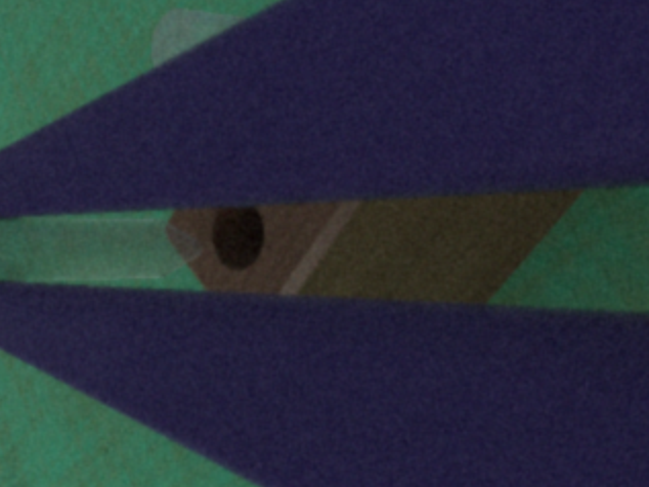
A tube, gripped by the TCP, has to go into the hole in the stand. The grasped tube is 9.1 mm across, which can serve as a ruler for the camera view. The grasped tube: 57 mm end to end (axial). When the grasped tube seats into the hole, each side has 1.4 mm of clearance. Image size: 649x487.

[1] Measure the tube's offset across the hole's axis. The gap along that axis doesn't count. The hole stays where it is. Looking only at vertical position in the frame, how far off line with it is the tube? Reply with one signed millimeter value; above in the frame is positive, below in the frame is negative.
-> -2.3 mm
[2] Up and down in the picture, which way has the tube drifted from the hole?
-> Down
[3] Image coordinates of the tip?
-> (197, 248)
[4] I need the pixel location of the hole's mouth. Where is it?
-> (237, 234)
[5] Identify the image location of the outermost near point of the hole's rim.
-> (264, 233)
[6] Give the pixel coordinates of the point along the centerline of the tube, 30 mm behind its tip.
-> (40, 249)
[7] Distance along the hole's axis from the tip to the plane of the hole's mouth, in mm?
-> 7.9 mm
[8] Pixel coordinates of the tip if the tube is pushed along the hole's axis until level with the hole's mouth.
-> (235, 248)
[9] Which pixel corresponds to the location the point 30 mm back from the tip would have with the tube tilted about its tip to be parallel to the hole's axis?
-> (40, 249)
